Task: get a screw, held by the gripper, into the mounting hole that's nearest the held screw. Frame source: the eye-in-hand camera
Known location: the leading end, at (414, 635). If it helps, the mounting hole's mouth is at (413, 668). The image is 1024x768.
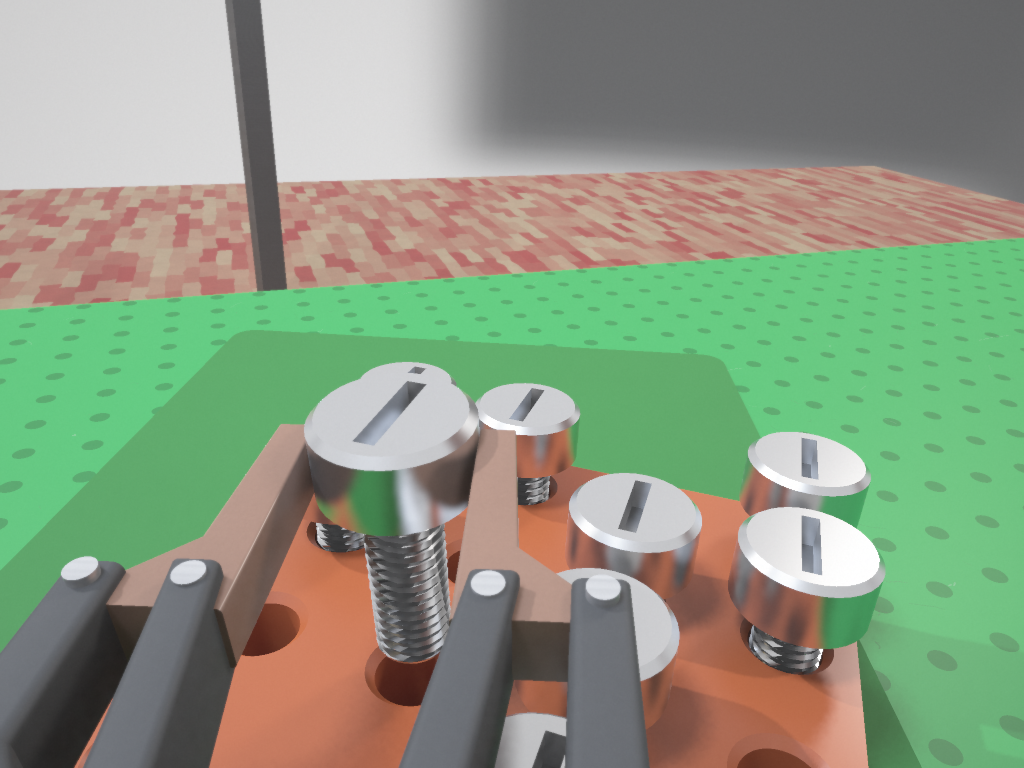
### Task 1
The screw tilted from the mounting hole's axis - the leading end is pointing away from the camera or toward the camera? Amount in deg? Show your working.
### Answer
Leading end at (414, 635)
50 mm back along its center line: (394, 440)
If it were straight, that would be at (410, 429)
The difference has a component of 9.8 px toward the camera
At about 2.74 px/mm, that's 9.8 / 2.74 = 3.6 mm
Its back end leans asin(3.6 / 50) = 4° that way, so its leading end points away from the camera
Answer: Away, 4 degrees
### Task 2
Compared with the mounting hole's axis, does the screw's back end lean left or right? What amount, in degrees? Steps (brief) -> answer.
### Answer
Leading end at (414, 635)
50 mm back along its center line: (394, 440)
If it were straight, that would be at (410, 429)
The difference has a component of 15.9 px left
At about 5.58 px/mm, that's 15.9 / 5.58 = 2.8 mm
Its back end leans asin(2.8 / 50) = 3° that way, so its leading end points right
Answer: Left, 3 degrees
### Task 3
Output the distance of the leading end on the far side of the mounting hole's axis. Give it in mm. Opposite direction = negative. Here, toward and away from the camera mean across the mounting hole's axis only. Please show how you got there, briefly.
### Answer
Leading end at (414, 635), mounting hole at (413, 668)
Gap along the axis ≈ 8.5 mm
Pushed straight in, it lands at (415, 665)
Its miss has a component of 2.6 px away from the camera
Scale that way ≈ 3.54 px/mm
Offset = 2.6 / 3.54 = 0.7 mm
Answer: +0.7
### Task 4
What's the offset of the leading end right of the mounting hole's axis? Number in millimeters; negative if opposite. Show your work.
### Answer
Leading end at (414, 635), mounting hole at (413, 668)
Gap along the axis ≈ 8.5 mm
Pushed straight in, it lands at (415, 665)
Its miss has a component of 1.8 px right
Scale that way ≈ 4.67 px/mm
Offset = 1.8 / 4.67 = 0.4 mm
Answer: +0.4
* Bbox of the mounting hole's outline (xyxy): [374, 639, 452, 699]
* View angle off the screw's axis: 42 degrees
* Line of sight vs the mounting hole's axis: 44 degrees
